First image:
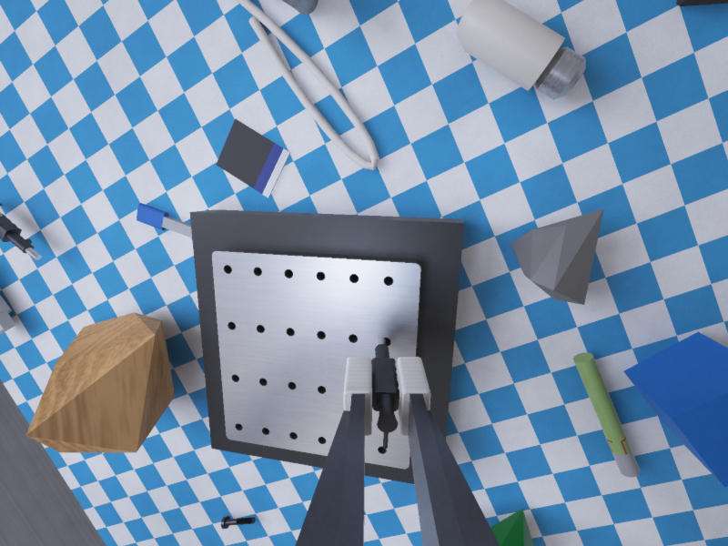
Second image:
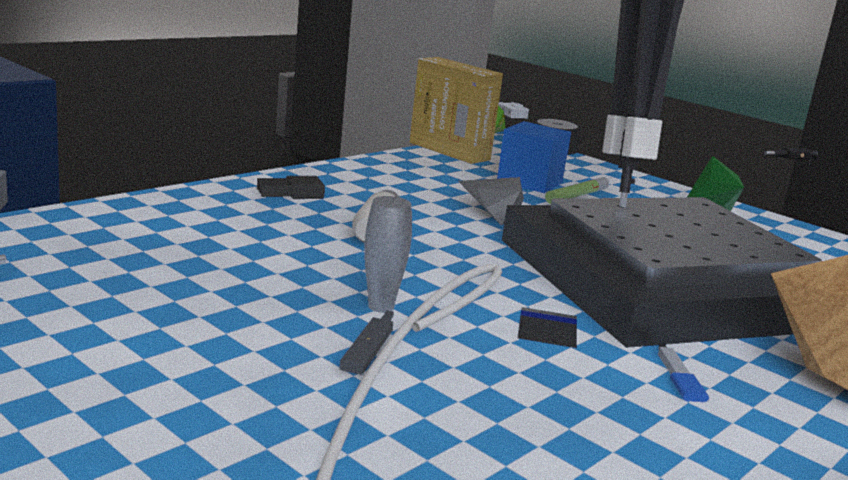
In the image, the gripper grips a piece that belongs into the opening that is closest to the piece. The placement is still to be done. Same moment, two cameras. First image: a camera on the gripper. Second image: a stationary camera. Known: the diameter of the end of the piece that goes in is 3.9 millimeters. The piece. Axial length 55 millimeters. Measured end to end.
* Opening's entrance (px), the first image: (386, 342)
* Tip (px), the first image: (381, 341)
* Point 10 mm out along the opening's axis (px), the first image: (383, 351)
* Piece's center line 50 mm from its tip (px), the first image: (386, 413)
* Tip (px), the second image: (622, 206)
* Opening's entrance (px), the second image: (620, 206)
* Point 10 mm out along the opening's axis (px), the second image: (623, 189)
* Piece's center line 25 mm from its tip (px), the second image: (628, 163)
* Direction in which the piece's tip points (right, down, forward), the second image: [-0.11, 0.98, 0.14]
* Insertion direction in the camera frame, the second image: [-0.11, 0.93, 0.35]
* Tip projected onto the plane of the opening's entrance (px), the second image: (622, 207)
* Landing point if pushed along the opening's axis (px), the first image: (381, 340)

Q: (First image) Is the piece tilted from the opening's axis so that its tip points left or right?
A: Left

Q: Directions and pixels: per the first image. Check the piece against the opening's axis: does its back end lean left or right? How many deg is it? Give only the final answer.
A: Right, 12 degrees

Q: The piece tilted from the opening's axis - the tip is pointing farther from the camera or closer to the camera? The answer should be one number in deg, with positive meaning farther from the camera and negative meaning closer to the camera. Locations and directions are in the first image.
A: -1

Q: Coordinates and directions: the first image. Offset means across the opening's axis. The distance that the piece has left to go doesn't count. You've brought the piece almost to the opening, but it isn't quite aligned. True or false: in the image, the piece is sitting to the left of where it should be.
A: True

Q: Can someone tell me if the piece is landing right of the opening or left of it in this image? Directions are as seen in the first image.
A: It's landing left of it.

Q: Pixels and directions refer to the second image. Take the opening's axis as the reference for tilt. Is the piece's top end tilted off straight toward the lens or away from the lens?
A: Away from the lens, 12 degrees.

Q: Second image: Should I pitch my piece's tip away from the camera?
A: Yes.
